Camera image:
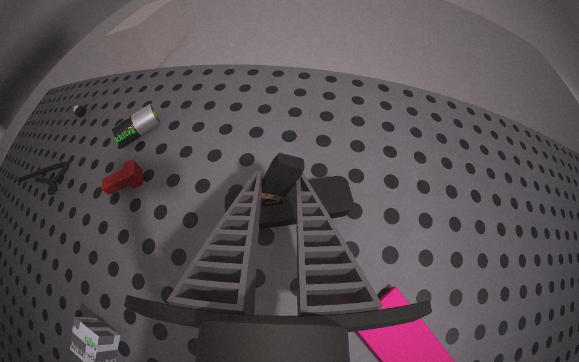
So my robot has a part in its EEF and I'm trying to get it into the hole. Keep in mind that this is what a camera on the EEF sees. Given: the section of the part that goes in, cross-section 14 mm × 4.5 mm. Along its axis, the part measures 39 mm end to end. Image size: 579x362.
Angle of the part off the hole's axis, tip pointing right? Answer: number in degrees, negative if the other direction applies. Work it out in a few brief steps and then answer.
Tip at (269, 196)
30 mm back along its center line: (285, 170)
If it were straight, that would be at (263, 173)
The difference has a component of 22.2 px right
At about 1.78 px/mm, that's 22.2 / 1.78 = 12.5 mm
Its tail end leans asin(12.5 / 30) = 25° that way, so its tip points left
Final answer: -25
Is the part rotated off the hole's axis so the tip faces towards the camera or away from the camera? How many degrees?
0 deg
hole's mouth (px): (272, 201)
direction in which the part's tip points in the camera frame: [-0.37, 0.53, 0.76]
